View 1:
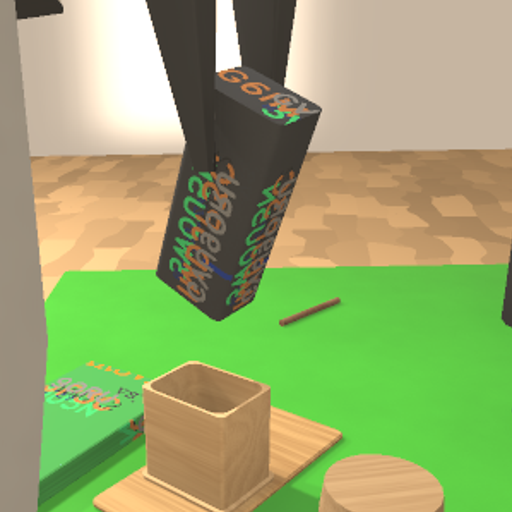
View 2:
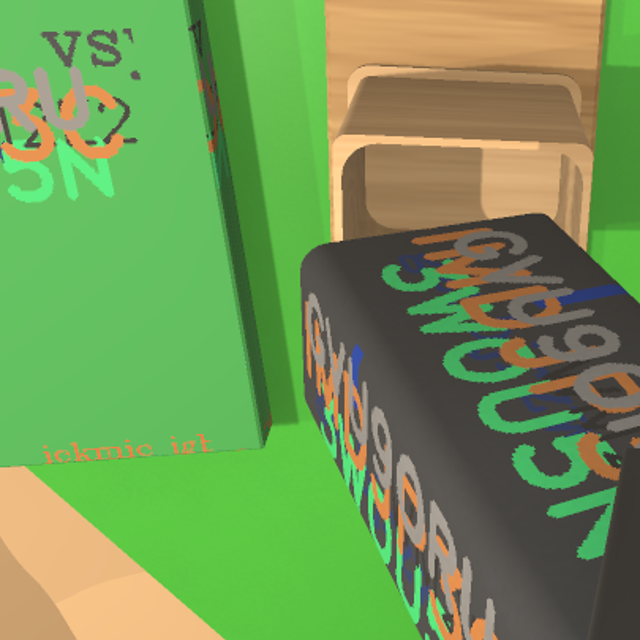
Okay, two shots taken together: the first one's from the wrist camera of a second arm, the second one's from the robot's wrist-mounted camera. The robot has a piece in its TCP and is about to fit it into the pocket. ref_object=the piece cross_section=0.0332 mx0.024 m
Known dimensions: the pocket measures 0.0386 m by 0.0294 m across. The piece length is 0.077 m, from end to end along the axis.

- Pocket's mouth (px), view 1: (205, 386)
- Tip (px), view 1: (204, 286)
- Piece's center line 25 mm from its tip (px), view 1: (220, 232)
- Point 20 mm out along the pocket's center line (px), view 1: (204, 339)
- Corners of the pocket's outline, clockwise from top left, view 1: (144, 386), (192, 361), (268, 387), (221, 416)
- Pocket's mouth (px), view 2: (462, 233)
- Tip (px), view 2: (432, 311)
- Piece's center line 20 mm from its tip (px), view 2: (498, 400)
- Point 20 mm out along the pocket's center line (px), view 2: (461, 283)
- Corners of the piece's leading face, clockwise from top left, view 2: (299, 246), (556, 209), (541, 363), (304, 415)
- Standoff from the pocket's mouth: 39.3 mm
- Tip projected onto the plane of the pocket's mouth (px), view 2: (440, 205)
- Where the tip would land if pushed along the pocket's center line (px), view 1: (206, 379)
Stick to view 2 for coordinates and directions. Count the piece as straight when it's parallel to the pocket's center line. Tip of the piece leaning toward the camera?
Yes
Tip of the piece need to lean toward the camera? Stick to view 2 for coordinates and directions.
No
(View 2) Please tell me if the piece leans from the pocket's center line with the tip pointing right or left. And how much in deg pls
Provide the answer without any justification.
23.6° left
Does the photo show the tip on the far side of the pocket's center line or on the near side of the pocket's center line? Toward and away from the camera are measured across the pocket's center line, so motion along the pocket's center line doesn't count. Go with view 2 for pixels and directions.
Near side
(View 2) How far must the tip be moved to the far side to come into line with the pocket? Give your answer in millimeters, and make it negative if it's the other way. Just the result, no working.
4.7
